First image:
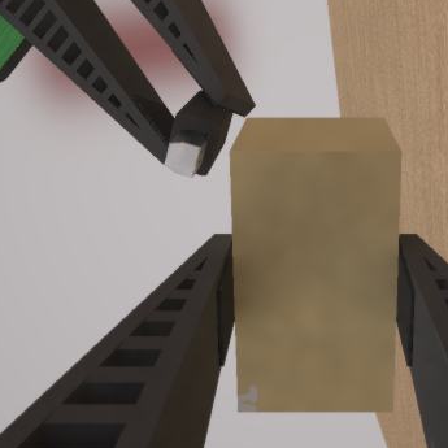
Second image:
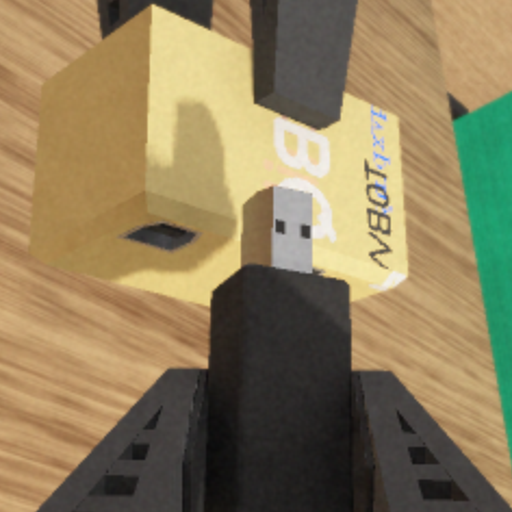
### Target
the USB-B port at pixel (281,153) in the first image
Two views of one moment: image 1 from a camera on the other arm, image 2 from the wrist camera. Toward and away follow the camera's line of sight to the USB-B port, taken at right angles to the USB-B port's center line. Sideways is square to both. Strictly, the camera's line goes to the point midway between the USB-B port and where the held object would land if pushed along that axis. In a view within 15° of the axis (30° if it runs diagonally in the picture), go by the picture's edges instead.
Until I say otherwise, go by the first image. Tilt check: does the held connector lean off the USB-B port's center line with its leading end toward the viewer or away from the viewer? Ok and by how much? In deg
away, 2°

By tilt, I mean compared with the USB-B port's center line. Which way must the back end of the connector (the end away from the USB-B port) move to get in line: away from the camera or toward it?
Away from the camera

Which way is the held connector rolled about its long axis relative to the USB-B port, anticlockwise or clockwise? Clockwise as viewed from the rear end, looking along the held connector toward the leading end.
anticlockwise

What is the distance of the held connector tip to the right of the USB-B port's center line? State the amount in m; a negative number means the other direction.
-0.020

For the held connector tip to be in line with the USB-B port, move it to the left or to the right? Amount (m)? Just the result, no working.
right, 0.020 m

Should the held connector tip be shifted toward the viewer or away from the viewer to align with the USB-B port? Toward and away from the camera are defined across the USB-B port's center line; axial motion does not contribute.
toward

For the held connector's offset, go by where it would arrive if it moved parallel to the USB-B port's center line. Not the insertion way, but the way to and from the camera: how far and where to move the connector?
12 mm closer to the camera

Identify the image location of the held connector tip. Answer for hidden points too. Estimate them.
(181, 158)

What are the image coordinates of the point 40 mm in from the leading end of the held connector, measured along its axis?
(210, 119)

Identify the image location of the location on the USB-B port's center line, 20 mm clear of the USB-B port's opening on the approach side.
(285, 134)

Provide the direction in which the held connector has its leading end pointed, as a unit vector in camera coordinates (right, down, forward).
[-0.01, 0.26, -0.97]

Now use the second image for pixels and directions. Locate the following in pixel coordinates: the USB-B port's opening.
(163, 236)

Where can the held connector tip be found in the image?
(281, 198)

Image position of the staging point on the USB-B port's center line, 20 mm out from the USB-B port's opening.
(159, 369)

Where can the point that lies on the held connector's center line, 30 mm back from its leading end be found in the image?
(278, 426)

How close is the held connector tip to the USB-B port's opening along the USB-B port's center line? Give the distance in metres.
0.002 m

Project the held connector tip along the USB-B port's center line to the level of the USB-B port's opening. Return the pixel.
(280, 187)

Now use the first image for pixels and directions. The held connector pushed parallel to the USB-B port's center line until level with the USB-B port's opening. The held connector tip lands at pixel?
(180, 160)
